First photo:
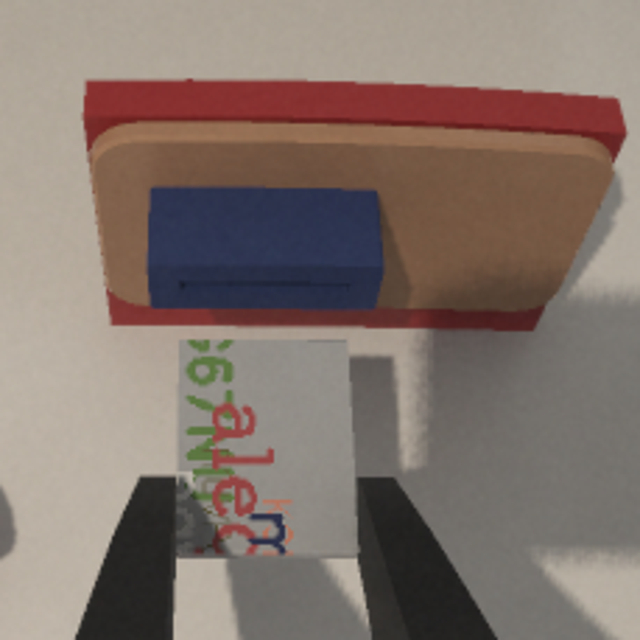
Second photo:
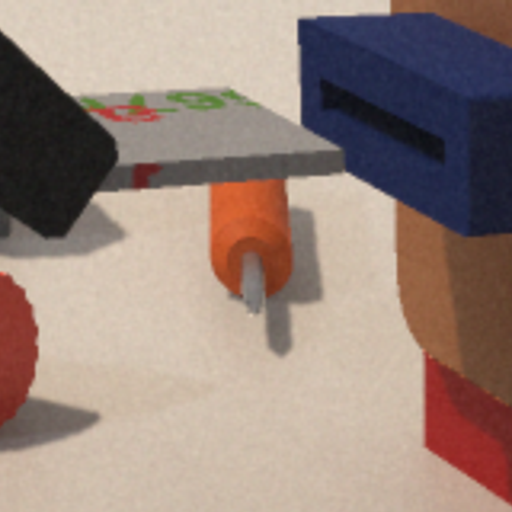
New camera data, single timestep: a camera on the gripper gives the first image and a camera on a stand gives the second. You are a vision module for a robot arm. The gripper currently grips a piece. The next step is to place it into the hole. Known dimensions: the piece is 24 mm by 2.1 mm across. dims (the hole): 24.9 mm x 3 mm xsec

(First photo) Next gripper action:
It's lined up and straight, so guide it straight in.
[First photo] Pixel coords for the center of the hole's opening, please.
(264, 287)
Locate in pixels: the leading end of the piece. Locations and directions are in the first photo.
(263, 342)
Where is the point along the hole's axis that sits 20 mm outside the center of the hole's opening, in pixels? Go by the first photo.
(267, 410)
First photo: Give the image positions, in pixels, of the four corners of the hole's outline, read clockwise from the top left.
(179, 281), (350, 283), (348, 294), (179, 292)
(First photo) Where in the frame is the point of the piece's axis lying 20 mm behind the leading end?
(265, 471)
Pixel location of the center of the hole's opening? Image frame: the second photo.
(380, 124)
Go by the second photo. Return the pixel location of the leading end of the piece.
(286, 129)
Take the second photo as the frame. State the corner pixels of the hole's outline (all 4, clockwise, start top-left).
(320, 77), (443, 139), (444, 174), (321, 109)
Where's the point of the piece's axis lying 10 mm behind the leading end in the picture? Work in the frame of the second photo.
(181, 135)
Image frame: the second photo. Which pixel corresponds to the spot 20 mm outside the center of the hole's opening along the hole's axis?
(174, 137)
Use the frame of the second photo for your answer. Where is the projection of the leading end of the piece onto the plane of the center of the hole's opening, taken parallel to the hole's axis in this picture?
(378, 123)
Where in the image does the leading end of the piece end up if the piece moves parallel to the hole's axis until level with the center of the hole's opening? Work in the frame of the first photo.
(262, 287)
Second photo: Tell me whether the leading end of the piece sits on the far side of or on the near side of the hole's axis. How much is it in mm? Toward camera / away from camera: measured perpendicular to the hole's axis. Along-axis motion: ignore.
0 mm
